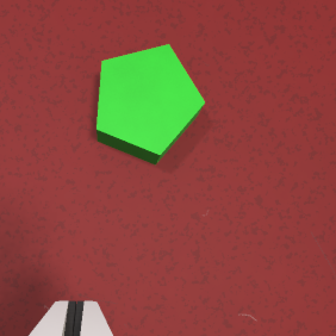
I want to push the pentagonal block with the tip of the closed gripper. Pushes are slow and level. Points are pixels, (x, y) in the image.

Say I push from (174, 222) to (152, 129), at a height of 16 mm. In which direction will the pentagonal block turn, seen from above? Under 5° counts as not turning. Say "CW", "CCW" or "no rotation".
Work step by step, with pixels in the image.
In the image, it goes mostly up.
The center of mass is at (144, 106). Projected to the push's height, it's at (145, 102).
The push's line passes through the center of mass.
Pushing up, through the center of mass, slides it with almost no turn.
Answer: no rotation
